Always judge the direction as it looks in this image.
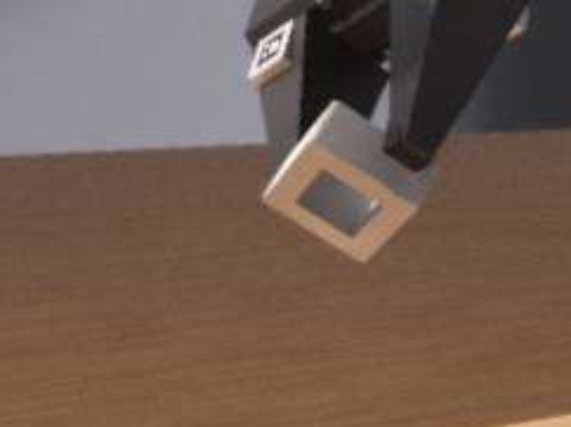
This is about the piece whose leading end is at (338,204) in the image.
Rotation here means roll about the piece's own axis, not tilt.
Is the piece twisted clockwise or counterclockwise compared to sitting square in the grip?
Counterclockwise
